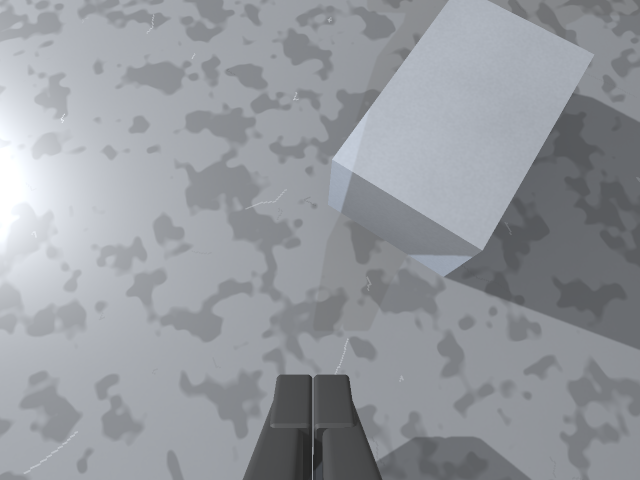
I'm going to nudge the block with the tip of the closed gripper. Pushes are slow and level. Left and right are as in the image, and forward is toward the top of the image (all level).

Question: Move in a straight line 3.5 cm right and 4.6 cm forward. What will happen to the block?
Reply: It slides, and turns counterclockwise by about 15° (seen from above).

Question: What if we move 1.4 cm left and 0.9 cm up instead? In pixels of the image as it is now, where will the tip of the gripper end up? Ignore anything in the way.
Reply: (236, 407)

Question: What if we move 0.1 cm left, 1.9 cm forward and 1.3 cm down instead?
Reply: (310, 315)

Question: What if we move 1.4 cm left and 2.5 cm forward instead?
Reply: (252, 282)
